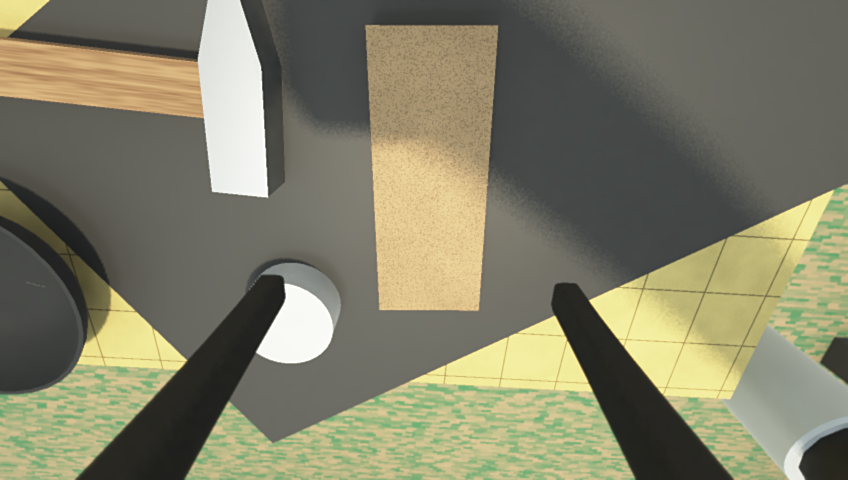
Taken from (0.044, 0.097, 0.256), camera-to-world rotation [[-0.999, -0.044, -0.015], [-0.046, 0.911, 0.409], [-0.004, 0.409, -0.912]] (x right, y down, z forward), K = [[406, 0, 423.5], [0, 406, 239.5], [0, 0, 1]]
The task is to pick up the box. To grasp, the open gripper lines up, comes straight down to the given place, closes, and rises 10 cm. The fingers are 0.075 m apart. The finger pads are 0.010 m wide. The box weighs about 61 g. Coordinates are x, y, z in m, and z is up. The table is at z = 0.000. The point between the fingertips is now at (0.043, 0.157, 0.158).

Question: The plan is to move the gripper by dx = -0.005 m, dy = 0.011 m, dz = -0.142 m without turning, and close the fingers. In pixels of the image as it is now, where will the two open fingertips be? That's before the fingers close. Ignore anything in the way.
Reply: (368, 183) and (491, 187)

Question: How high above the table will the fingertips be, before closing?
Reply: 0.017 m

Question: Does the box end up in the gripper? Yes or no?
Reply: Yes

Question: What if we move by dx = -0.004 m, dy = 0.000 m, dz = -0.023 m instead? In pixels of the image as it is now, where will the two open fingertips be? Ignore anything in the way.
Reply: (318, 252) and (544, 259)

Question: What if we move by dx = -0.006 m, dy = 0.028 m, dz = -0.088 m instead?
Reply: (356, 246) and (504, 251)

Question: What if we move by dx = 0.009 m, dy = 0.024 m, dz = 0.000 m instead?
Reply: (261, 354) and (507, 360)

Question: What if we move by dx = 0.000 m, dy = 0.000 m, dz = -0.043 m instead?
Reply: (321, 228) and (520, 234)

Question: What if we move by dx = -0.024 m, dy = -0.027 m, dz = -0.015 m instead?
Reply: (376, 182) and (638, 190)

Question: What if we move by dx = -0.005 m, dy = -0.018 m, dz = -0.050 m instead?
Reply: (335, 177) and (536, 183)

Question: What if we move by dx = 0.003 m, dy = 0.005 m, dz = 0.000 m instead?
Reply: (276, 301) and (539, 308)
